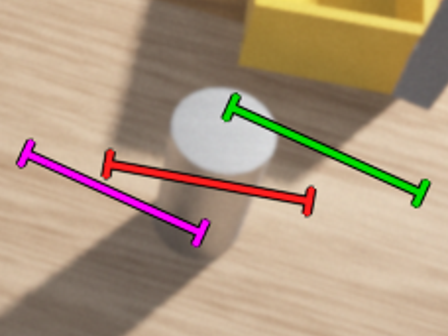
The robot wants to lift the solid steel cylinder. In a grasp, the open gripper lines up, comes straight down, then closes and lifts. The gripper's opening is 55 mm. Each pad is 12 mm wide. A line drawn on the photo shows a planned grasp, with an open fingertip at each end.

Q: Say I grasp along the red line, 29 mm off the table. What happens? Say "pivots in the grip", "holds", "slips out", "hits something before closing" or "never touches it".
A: holds
